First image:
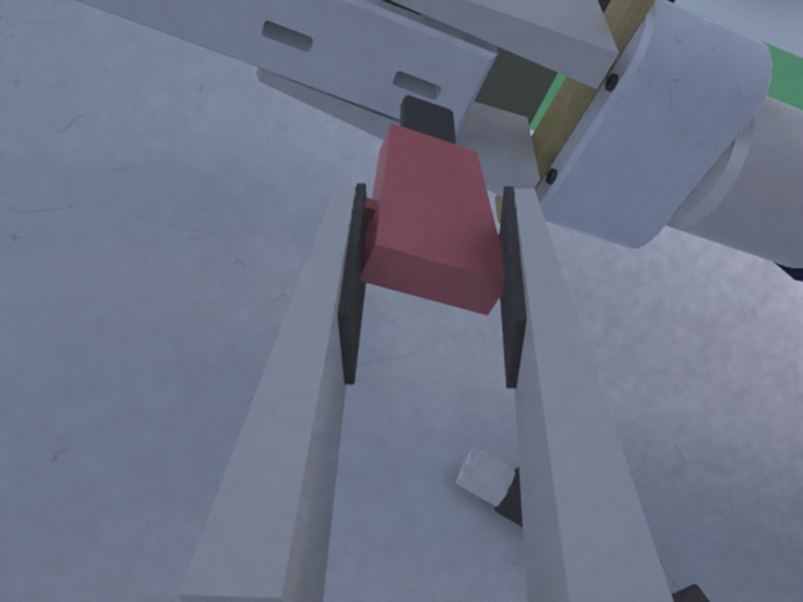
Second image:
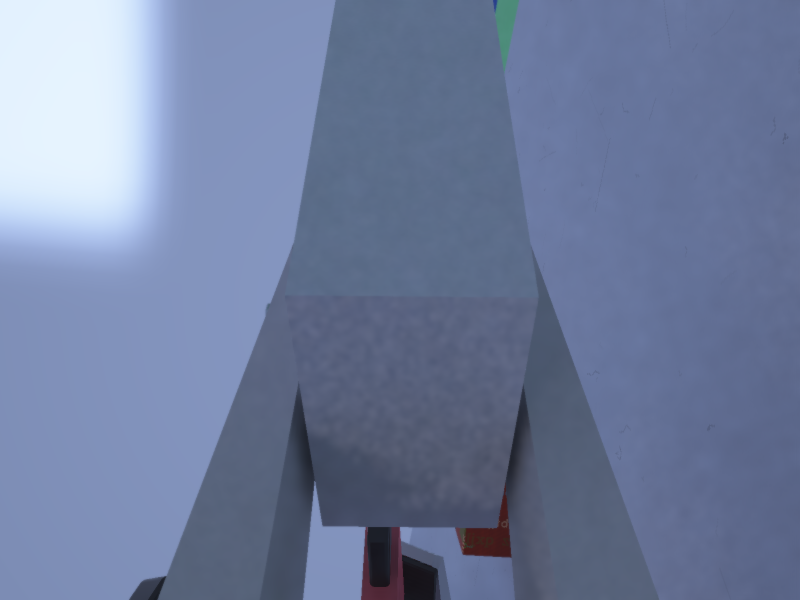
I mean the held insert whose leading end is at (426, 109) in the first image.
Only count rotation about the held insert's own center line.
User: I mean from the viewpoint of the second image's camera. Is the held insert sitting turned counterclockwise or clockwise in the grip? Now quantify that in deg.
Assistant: Counterclockwise, 21.5°
